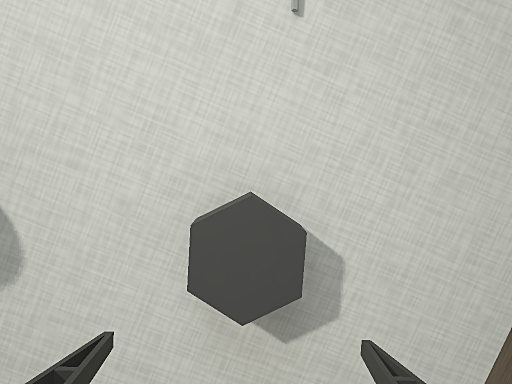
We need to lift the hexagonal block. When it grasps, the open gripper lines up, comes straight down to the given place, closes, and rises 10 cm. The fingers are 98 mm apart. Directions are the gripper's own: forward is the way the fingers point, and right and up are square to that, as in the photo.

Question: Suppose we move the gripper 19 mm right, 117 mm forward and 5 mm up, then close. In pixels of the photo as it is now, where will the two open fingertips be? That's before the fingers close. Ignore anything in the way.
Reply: [199, 253] and [337, 258]

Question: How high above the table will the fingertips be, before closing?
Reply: 18 mm

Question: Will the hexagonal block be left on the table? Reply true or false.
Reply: true

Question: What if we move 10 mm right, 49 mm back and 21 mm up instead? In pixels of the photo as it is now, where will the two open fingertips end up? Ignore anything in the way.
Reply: [87, 356] and [461, 367]

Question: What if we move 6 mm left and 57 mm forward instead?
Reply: [139, 288] and [319, 295]

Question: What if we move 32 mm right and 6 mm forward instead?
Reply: [197, 335] and [433, 342]

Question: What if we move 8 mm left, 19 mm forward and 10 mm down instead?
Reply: [108, 340] and [328, 347]

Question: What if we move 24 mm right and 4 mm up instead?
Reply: [175, 331] and [421, 339]
